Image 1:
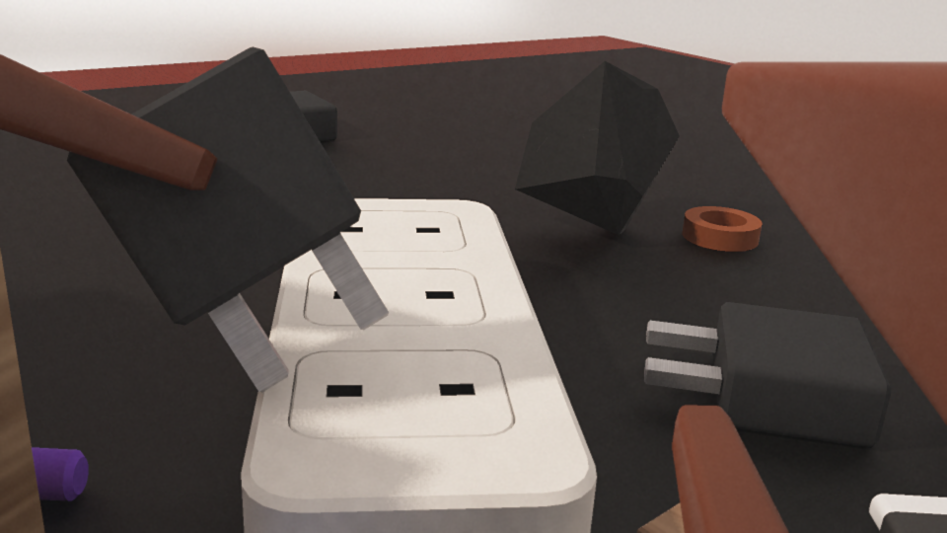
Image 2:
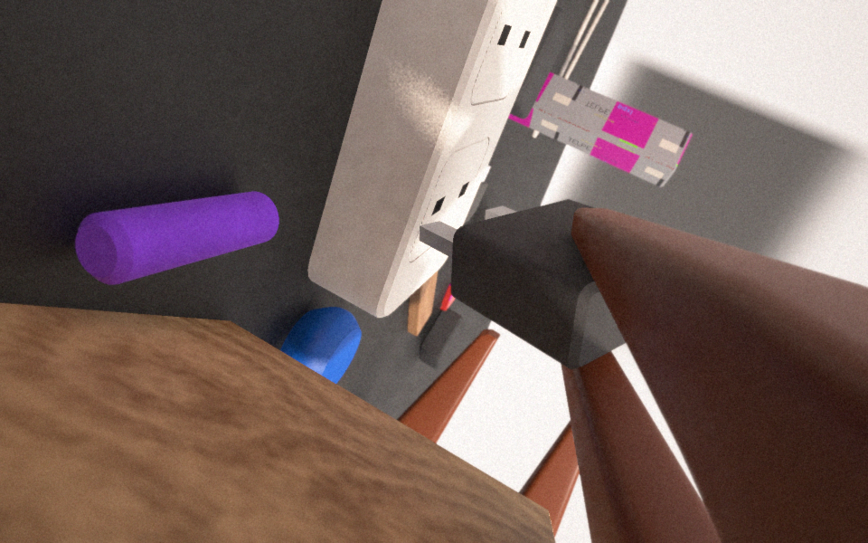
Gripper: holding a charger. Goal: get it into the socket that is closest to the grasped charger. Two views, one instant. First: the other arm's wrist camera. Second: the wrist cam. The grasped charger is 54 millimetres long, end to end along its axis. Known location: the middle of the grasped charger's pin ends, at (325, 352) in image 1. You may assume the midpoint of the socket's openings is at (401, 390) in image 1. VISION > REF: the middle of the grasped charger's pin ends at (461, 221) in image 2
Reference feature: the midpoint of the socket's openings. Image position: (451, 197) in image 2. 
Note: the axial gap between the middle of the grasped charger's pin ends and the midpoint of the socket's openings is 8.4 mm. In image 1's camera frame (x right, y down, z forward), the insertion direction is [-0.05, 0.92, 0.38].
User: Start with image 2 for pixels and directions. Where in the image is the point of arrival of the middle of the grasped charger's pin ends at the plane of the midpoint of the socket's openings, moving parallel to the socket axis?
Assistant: (434, 208)

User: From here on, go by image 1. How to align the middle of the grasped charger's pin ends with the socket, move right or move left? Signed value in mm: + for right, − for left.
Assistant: 14.5

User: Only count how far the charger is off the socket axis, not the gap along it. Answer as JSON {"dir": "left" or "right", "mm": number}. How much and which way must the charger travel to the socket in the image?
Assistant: {"dir": "right", "mm": 14.5}

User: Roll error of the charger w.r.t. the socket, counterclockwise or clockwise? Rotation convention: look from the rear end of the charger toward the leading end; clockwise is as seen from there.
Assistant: Counterclockwise

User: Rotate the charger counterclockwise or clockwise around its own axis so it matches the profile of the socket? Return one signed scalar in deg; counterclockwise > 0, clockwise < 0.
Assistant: -8.8

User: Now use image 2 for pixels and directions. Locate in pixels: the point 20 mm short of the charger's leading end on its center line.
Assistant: (516, 246)

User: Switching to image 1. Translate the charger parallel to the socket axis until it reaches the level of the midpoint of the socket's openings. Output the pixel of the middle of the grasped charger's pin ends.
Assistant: (326, 390)

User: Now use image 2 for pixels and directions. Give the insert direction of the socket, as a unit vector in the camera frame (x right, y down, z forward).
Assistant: [-0.87, -0.46, 0.19]

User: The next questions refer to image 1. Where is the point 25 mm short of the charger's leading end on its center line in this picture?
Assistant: (255, 239)

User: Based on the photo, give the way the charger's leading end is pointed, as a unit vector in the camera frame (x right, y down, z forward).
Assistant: [0.50, 0.85, 0.16]

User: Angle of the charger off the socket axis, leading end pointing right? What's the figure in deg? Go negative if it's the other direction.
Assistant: 31.4

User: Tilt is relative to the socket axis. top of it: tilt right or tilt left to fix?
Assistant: right

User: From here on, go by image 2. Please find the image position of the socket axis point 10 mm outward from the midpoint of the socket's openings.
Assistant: (482, 212)

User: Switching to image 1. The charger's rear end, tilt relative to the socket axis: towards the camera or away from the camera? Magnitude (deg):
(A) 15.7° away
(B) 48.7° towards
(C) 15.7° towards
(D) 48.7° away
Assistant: A

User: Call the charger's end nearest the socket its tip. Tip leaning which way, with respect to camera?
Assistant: Toward the camera.
